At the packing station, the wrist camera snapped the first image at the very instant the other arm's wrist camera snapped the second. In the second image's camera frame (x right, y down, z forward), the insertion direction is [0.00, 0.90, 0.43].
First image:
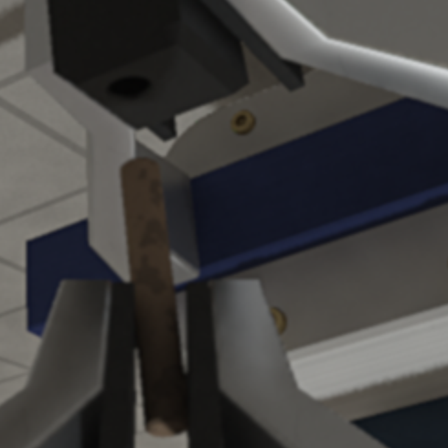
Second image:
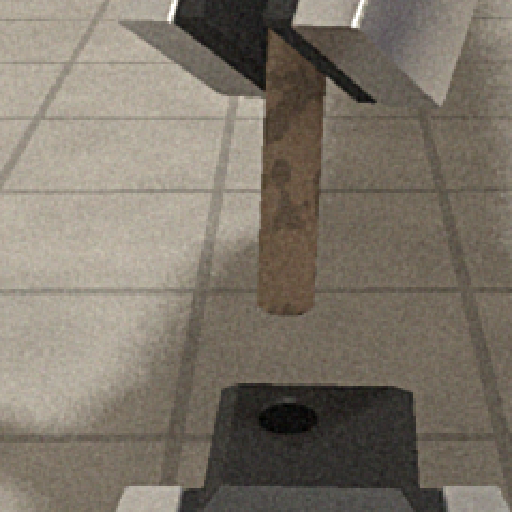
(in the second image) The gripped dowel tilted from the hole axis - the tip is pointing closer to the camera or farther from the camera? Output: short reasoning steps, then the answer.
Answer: If it were straight, the gripped dowel would be seen about 61° from end-on
It's seen about 69° from end-on
Its back end leans 69 - 61 = 8° farther from the camera, so its tip points closer to the camera
=> Closer
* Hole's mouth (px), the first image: (129, 88)
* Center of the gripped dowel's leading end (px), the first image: (139, 166)
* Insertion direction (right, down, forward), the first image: [-0.12, -0.85, 0.52]
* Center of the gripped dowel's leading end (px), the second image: (285, 307)
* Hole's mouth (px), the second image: (288, 415)
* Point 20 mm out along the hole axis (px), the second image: (285, 206)
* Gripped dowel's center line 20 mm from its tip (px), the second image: (296, 70)
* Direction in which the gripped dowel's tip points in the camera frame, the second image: [-0.05, 0.95, 0.31]
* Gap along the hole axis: 10.8 mm
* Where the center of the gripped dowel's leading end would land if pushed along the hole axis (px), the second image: (286, 415)
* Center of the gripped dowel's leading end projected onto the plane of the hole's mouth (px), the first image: (129, 89)
